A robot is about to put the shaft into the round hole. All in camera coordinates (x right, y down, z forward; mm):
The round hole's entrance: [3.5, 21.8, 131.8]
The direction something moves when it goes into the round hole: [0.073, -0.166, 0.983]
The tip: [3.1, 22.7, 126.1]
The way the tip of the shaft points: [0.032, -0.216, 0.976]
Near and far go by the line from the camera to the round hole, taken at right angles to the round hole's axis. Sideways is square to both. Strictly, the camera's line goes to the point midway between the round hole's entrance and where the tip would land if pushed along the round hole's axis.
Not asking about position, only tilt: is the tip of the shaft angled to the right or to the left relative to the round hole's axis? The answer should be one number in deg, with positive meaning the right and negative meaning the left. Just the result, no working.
-3
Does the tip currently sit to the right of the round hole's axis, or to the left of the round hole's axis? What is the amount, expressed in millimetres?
0.0 mm
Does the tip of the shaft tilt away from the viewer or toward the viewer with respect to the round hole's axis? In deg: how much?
toward, 3°
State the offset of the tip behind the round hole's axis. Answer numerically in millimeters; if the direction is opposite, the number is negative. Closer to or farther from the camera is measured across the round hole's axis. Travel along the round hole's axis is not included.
-0.1
